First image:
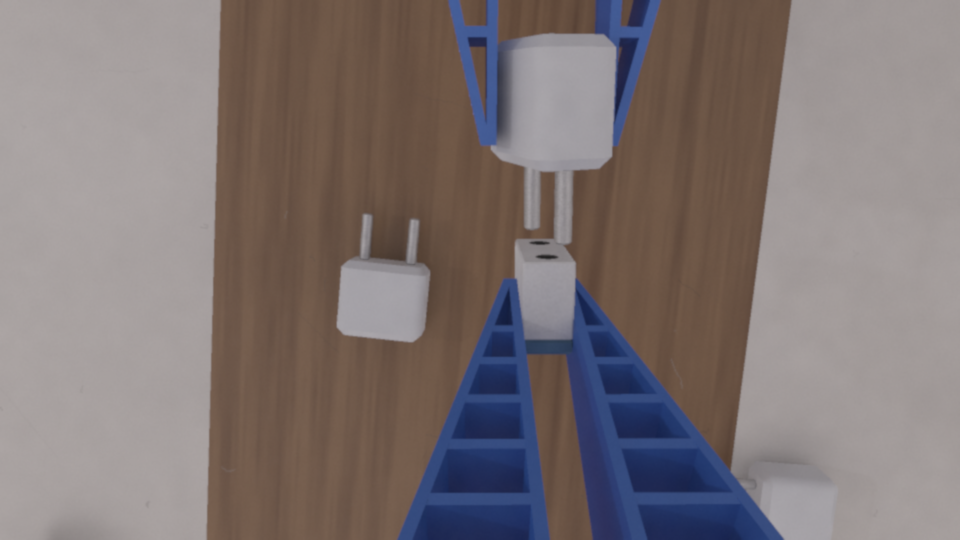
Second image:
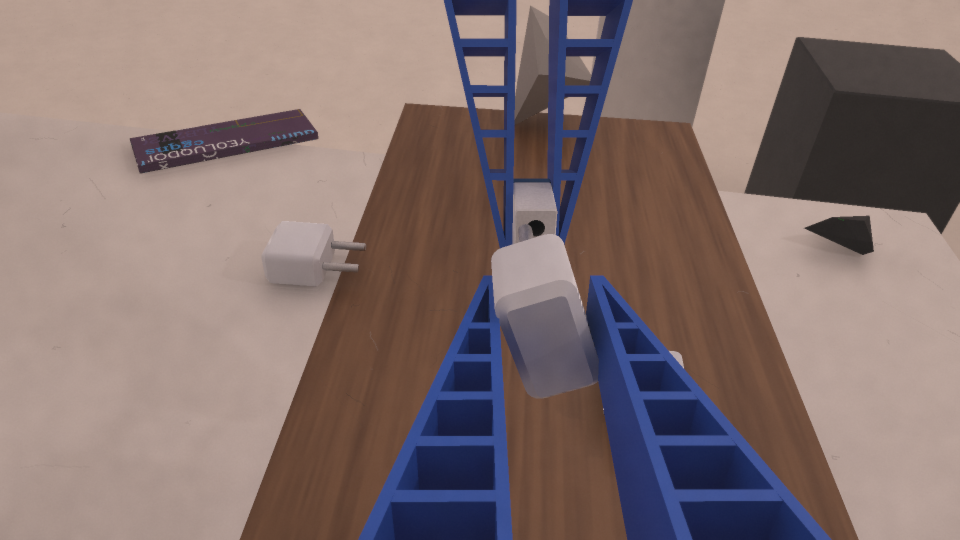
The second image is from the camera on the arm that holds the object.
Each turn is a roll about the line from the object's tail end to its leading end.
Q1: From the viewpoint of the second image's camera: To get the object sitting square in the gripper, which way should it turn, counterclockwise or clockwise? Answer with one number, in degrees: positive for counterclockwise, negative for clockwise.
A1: -18.8

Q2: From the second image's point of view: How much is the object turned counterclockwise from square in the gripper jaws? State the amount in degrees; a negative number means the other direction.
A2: 18.8

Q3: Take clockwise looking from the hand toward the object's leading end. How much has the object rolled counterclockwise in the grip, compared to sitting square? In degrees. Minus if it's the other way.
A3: 18.8
